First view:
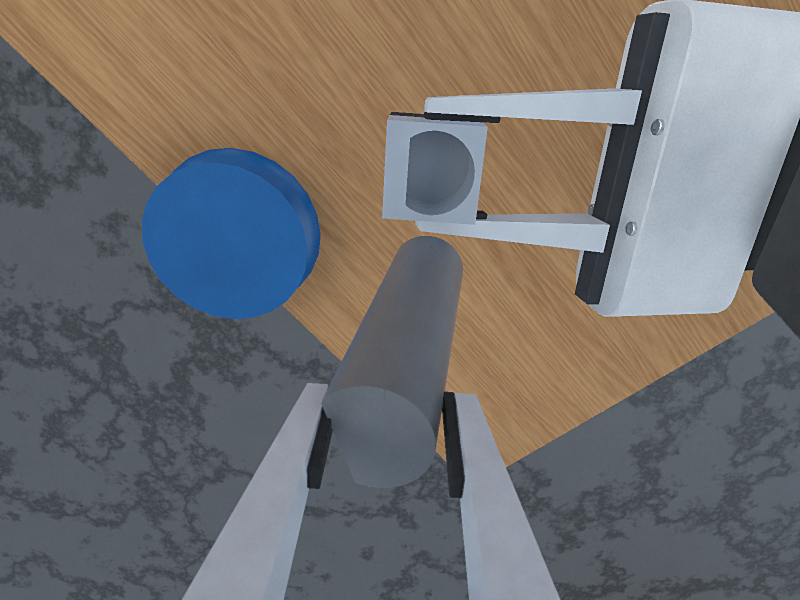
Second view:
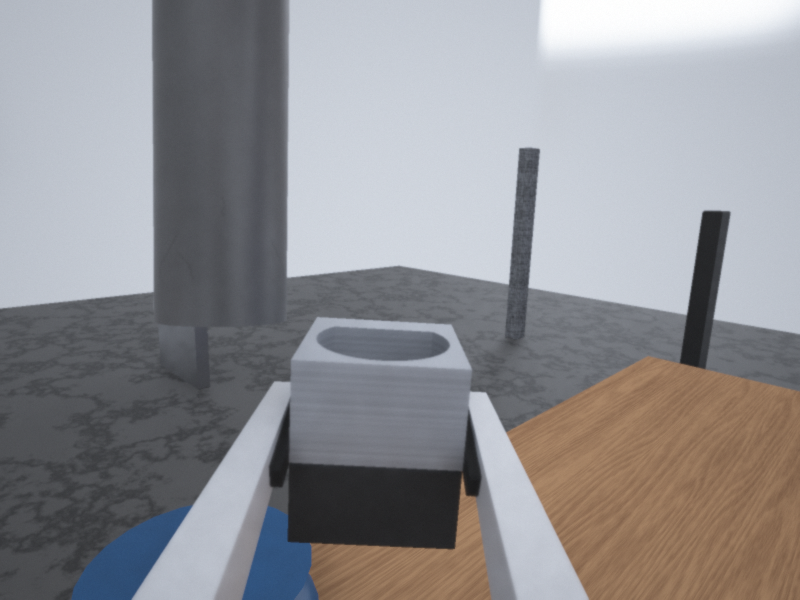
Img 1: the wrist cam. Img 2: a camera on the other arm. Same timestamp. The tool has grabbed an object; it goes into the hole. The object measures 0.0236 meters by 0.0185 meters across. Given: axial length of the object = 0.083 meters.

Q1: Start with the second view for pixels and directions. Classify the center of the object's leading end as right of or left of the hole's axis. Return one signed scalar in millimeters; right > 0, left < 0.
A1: -30.3
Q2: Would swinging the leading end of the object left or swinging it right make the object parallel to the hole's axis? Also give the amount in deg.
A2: Left, 1°
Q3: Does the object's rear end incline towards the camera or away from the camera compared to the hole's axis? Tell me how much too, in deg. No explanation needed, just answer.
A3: Away, 9°
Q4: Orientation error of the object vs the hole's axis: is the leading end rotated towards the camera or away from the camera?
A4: Towards
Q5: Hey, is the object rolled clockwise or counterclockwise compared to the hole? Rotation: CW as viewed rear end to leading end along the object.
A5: Counterclockwise
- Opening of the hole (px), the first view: (432, 174)
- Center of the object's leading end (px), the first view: (427, 270)
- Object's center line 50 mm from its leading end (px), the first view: (401, 348)
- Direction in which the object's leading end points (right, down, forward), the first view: [0.17, -0.43, 0.89]
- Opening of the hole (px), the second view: (383, 339)
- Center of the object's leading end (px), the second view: (222, 320)
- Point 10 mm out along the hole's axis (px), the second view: (386, 288)
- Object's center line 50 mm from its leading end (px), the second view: (223, 48)
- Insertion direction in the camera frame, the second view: [-0.06, 0.98, 0.20]
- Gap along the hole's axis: 2.3 mm
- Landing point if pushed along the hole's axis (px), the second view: (222, 331)
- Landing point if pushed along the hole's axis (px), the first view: (427, 267)
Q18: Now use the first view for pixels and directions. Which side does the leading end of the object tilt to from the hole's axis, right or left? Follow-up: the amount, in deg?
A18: Right, 9°
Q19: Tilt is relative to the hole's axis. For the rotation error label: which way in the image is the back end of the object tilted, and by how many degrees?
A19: Left, 9°
